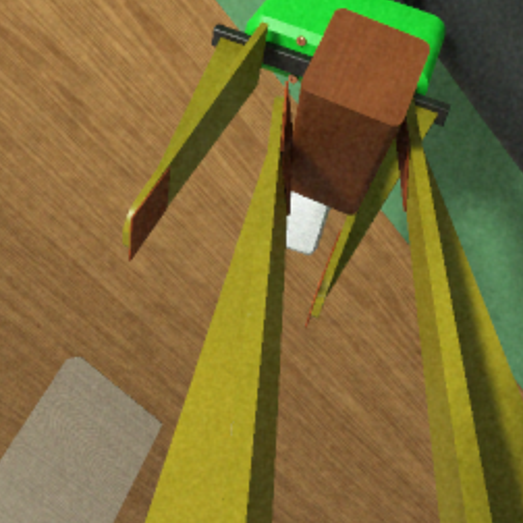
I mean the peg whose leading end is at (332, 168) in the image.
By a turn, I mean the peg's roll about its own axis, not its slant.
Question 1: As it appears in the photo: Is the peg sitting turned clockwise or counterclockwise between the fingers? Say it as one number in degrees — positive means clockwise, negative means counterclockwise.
22

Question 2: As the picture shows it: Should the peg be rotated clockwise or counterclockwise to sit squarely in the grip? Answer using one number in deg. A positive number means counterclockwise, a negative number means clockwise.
22
